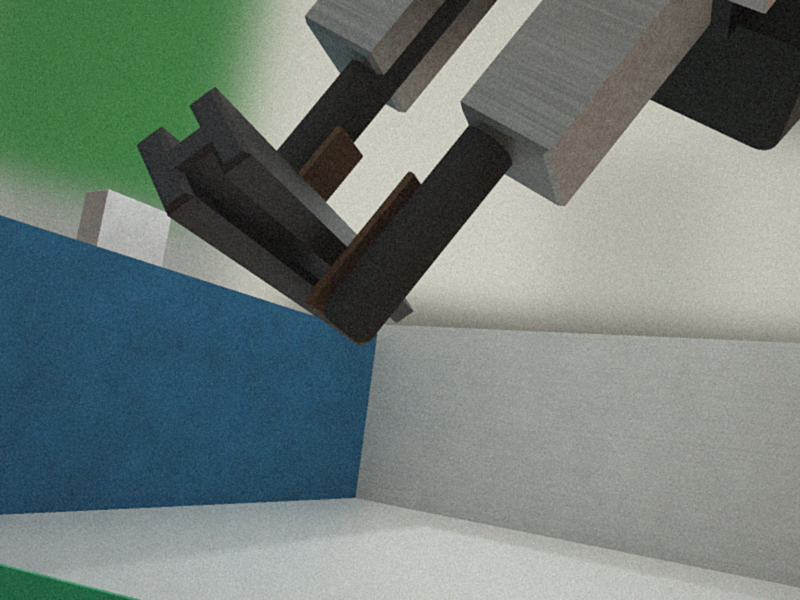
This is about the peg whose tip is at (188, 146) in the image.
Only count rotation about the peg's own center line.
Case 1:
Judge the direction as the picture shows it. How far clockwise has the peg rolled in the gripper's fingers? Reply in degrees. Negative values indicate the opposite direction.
+19
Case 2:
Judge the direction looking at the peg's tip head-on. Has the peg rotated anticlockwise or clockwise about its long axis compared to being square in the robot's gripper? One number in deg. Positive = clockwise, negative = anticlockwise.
+19
